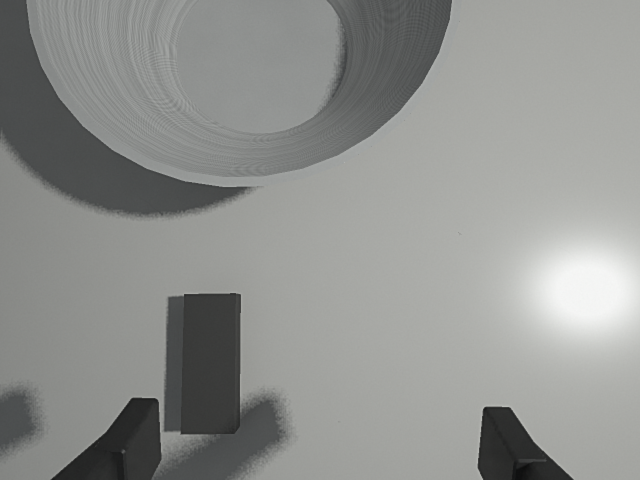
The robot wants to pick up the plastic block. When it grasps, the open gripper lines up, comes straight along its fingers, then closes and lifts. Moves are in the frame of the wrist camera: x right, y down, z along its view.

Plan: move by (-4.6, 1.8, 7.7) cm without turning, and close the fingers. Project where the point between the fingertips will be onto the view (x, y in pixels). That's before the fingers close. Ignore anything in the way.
(211, 404)

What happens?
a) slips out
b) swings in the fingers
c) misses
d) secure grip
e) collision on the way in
d

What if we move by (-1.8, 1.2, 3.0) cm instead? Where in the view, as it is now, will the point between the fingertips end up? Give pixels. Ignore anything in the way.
(265, 432)

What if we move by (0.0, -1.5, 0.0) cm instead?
(319, 378)

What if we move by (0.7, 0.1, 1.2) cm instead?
(345, 422)

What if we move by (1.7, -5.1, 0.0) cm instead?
(384, 241)

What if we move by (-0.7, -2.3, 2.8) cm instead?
(297, 327)

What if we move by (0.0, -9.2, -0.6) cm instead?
(319, 79)
